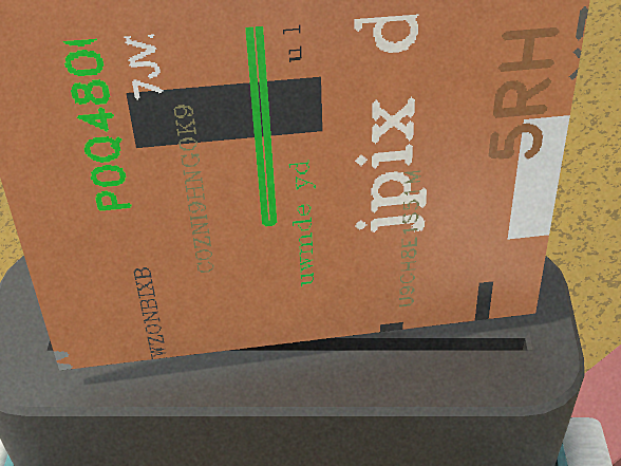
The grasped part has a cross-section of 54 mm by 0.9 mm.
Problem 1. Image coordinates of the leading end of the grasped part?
(304, 339)
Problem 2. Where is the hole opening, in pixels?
(290, 341)
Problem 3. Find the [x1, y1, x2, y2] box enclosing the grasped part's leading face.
[72, 311, 523, 370]
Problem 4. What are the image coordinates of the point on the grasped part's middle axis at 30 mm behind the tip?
(291, 84)
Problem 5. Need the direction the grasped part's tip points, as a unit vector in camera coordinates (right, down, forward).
[0.01, 0.74, 0.68]
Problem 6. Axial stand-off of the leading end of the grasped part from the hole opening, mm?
2.2 mm
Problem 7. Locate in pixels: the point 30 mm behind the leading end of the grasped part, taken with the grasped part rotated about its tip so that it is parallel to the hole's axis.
(292, 108)
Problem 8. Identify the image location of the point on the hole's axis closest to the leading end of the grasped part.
(289, 328)
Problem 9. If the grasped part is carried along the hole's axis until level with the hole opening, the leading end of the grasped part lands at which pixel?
(305, 352)
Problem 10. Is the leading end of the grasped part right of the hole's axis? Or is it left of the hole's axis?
right
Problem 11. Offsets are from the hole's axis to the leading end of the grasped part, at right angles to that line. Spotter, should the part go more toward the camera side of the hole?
No
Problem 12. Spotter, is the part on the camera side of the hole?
Yes
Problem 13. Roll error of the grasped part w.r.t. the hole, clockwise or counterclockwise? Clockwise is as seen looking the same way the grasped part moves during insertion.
counterclockwise
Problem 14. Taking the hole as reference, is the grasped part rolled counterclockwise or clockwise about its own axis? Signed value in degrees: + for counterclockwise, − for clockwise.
10
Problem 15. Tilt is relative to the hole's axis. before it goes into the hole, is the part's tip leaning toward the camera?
yes
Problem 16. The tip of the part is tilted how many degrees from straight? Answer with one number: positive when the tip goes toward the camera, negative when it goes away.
+8°
